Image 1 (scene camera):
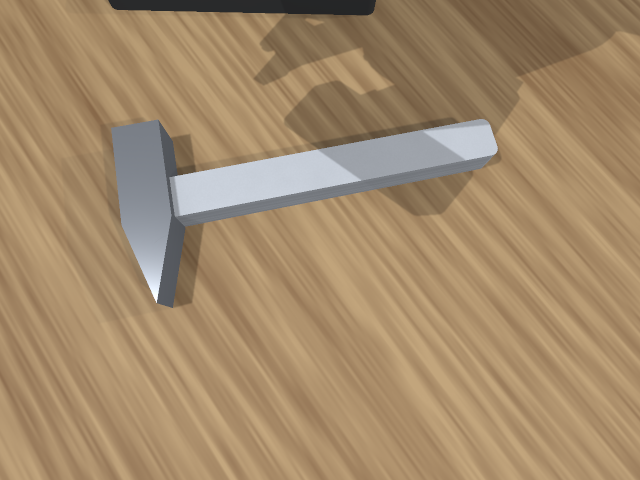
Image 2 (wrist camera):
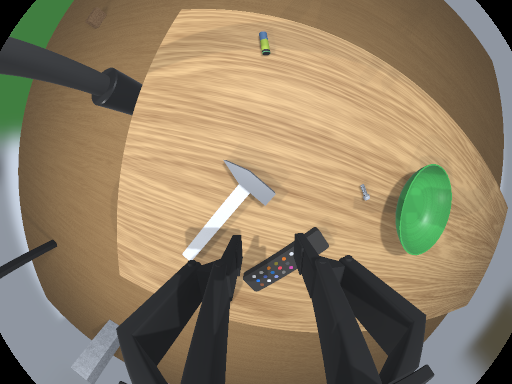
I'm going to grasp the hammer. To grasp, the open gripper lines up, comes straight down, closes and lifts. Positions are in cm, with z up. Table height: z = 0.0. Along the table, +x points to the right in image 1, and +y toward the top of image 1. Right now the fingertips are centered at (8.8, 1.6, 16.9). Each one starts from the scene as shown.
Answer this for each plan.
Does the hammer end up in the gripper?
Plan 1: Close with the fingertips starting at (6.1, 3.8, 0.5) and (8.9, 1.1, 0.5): No
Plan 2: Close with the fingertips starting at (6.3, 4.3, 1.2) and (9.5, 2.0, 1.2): No
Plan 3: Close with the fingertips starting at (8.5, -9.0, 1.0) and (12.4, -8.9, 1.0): No
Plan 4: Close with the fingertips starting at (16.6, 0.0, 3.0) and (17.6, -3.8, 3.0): No
